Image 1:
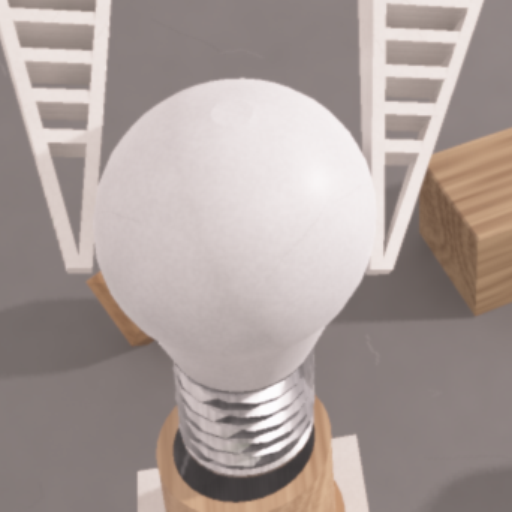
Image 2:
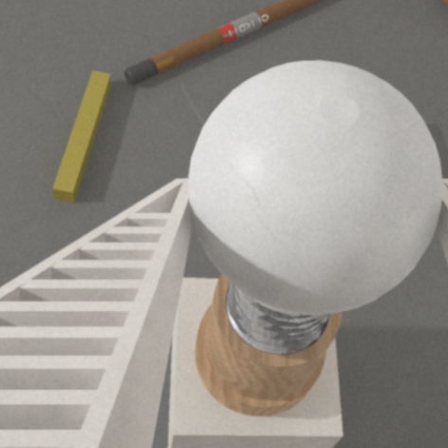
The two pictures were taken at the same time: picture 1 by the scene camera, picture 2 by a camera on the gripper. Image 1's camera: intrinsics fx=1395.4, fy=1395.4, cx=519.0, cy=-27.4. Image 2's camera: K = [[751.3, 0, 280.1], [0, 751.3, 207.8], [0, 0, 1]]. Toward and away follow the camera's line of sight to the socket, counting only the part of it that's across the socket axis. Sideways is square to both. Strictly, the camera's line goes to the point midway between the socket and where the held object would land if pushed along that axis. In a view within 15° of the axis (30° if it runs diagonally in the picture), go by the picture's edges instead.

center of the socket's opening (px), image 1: [244, 440]
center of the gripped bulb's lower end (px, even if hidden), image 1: [247, 423]
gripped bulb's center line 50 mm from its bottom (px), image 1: [238, 240]
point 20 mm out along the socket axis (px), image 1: [236, 372]
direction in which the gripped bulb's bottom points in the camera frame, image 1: [-0.08, 0.82, 0.57]
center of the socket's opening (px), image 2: [278, 303]
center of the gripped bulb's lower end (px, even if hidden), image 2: [276, 307]
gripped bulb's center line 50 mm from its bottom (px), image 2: [309, 203]
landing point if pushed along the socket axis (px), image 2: [275, 311]
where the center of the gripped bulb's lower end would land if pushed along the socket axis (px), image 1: [248, 431]
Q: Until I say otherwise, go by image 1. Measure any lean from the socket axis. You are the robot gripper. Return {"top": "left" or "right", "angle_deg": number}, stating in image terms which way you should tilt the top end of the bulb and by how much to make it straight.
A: {"top": "left", "angle_deg": 2}
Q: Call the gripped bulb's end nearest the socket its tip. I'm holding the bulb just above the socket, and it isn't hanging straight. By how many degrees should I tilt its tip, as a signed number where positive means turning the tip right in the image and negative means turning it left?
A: 2°
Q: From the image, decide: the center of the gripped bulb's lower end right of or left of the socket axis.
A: right
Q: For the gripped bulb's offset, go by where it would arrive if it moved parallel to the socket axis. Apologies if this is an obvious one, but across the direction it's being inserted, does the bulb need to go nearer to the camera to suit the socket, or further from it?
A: nearer
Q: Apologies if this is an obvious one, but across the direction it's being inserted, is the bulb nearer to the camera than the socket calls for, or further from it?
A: further
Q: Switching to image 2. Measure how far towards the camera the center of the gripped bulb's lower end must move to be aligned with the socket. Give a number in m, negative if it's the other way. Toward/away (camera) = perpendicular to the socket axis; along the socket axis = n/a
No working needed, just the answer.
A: -0.002
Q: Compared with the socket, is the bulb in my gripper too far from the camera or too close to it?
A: It's too close to the camera.
